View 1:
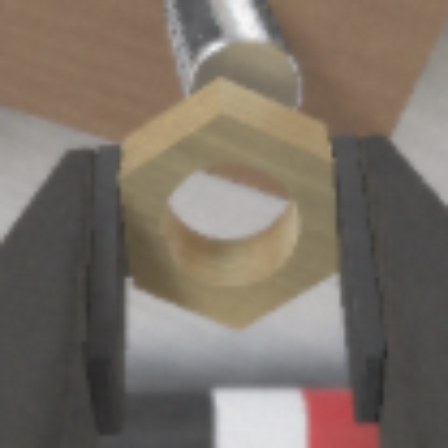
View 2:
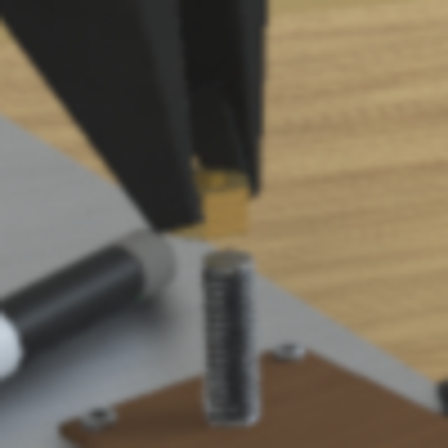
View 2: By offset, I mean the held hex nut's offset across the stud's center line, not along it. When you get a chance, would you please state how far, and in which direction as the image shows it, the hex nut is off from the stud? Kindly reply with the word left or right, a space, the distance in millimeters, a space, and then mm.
left 4 mm

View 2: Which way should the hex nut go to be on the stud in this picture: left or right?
right

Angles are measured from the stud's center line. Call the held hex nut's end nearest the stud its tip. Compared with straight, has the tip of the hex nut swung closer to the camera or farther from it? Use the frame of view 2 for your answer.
closer

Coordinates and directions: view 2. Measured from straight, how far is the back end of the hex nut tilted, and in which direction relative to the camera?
4°, away from the camera

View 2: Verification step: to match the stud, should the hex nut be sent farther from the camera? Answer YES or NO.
NO

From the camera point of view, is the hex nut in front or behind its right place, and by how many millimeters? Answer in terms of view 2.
Behind, 5 mm
